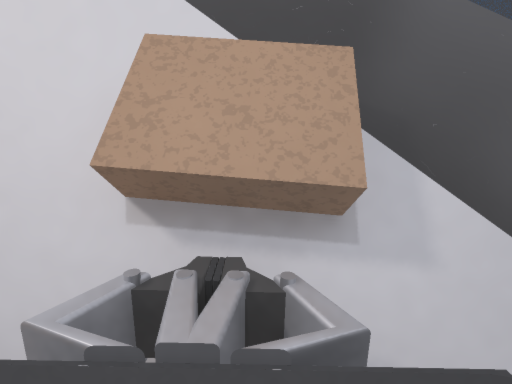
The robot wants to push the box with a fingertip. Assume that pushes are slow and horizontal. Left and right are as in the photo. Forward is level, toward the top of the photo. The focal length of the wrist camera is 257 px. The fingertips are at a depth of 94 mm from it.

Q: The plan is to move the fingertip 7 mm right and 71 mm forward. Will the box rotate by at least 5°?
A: No
